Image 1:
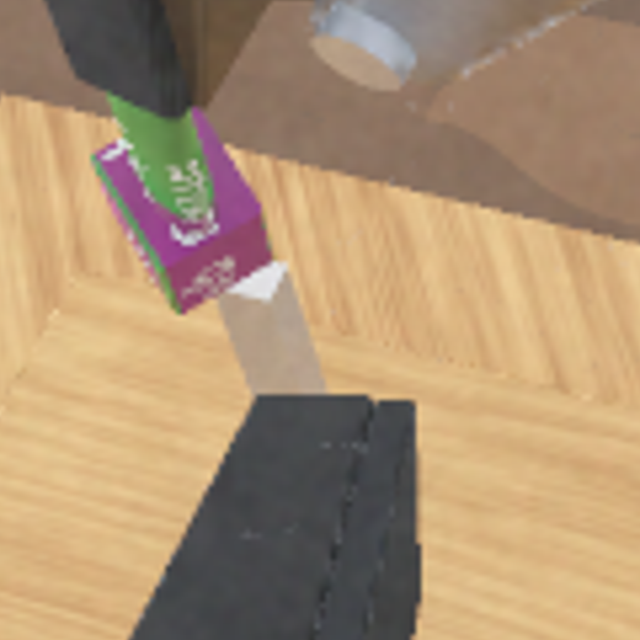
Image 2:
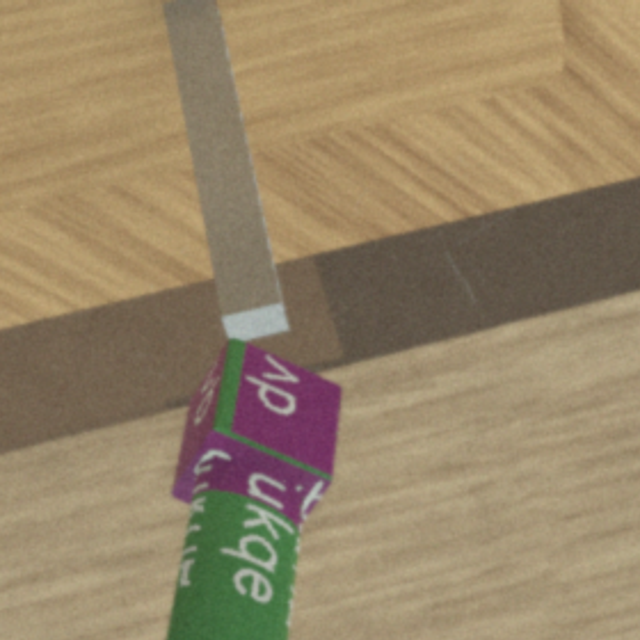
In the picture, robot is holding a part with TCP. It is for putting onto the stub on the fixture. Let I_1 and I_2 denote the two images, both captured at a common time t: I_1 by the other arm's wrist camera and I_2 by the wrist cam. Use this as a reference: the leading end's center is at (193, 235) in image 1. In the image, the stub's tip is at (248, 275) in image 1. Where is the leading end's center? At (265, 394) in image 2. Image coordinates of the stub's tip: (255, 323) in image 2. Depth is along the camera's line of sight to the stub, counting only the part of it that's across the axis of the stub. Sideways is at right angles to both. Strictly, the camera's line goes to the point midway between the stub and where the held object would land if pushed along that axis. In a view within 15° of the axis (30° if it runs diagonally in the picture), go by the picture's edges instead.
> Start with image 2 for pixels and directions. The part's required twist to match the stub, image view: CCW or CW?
CCW
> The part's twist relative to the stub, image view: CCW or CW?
CW
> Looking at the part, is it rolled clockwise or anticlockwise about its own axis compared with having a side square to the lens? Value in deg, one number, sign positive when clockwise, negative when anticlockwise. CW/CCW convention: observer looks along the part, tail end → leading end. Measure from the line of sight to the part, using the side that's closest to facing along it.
19.4
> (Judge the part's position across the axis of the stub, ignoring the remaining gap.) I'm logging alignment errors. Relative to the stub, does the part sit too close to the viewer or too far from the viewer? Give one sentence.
It sits too close to the viewer.
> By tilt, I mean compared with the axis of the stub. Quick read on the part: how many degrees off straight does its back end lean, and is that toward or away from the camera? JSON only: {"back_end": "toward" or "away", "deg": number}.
{"back_end": "toward", "deg": 11.8}
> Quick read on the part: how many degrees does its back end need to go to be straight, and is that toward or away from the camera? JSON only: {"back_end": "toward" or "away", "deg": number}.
{"back_end": "away", "deg": 11.8}
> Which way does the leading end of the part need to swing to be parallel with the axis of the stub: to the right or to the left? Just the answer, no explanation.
left
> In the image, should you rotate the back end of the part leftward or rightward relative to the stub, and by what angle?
Rightward, 12.7°
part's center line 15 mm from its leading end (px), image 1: (171, 170)
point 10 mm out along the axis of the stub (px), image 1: (225, 209)
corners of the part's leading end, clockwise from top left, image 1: (110, 209), (209, 154), (277, 261), (177, 319)
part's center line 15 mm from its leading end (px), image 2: (248, 510)
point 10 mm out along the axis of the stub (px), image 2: (271, 403)
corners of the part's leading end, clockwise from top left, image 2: (231, 333), (345, 385), (298, 452), (187, 403)
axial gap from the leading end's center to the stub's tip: 12.8 mm
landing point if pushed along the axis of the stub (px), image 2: (244, 289)
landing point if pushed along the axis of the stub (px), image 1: (225, 320)
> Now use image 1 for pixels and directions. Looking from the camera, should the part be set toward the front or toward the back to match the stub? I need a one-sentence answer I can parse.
It should be set toward the back.
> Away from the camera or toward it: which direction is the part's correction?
Away from the camera.
